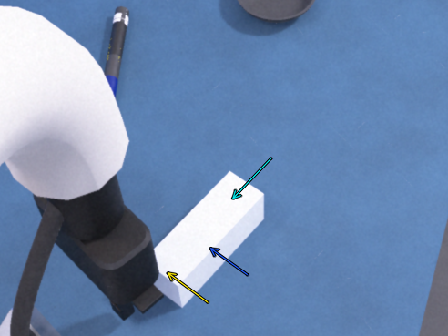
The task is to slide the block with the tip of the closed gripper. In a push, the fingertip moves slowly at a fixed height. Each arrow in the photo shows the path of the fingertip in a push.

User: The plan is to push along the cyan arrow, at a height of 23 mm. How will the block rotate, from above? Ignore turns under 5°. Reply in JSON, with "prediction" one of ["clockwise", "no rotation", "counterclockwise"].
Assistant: {"prediction": "no rotation"}
